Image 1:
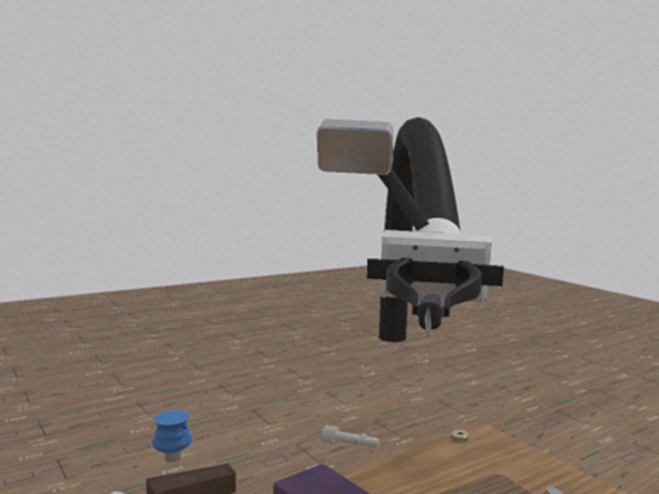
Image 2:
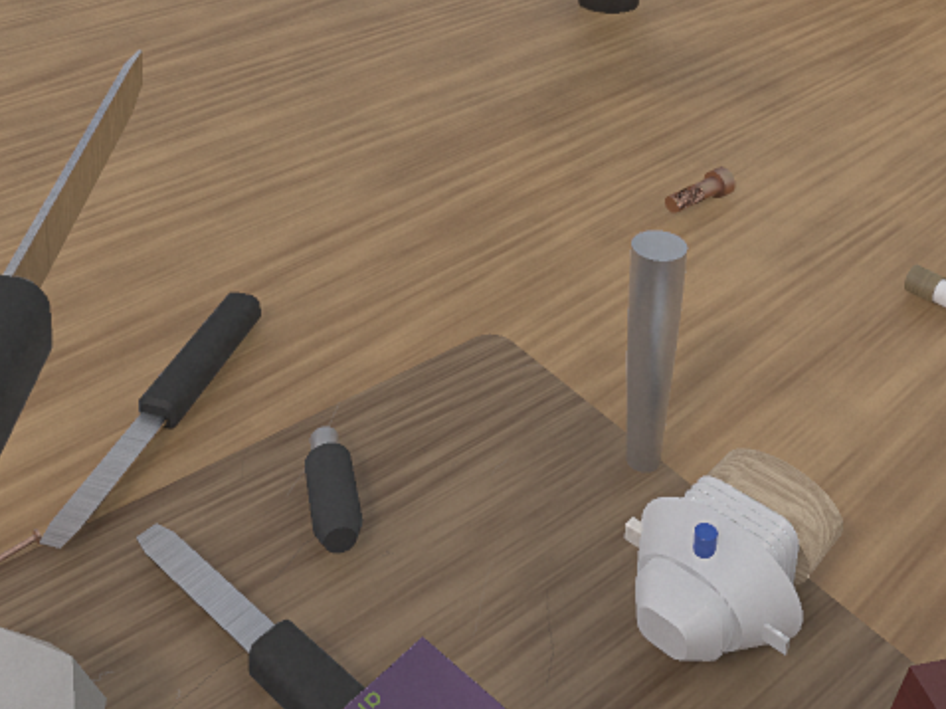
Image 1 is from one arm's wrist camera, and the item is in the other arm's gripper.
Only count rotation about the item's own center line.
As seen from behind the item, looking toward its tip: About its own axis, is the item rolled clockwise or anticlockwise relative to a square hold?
Clockwise
